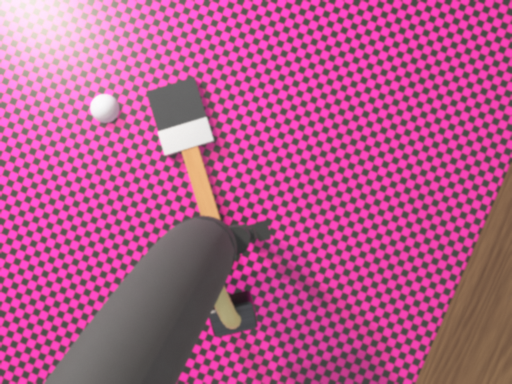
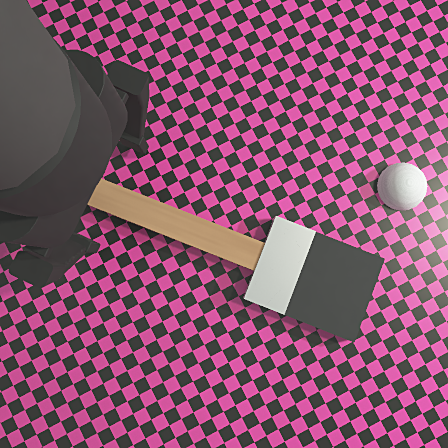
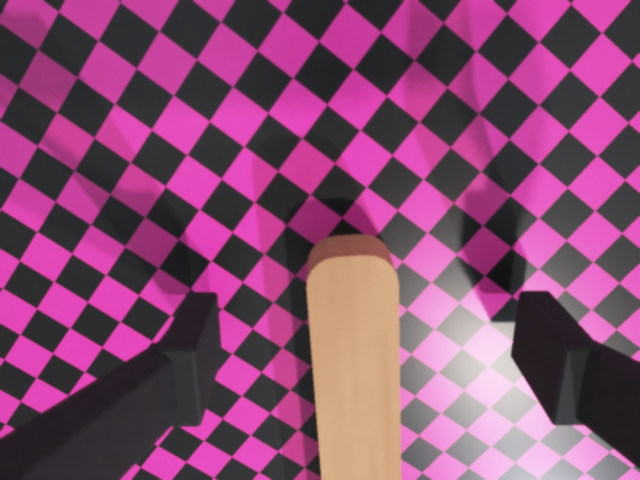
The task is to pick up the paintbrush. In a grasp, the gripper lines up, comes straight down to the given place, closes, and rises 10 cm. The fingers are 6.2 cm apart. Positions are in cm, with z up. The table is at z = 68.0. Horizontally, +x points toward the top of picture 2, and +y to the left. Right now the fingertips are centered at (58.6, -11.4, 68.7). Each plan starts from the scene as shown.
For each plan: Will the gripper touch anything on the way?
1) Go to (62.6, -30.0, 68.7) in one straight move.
Yes
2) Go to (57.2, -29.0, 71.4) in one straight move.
No
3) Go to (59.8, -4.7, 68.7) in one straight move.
No
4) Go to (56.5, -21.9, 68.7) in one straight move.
Yes
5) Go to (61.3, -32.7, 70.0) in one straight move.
Yes
